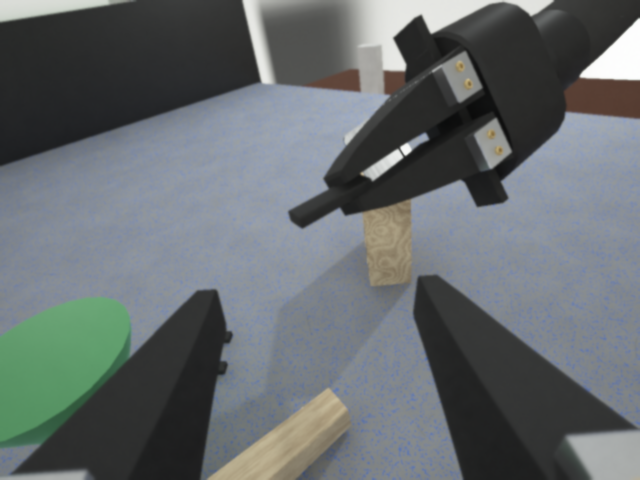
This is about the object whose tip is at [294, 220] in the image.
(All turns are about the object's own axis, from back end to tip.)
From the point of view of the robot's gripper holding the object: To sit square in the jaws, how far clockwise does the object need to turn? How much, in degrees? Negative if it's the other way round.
29
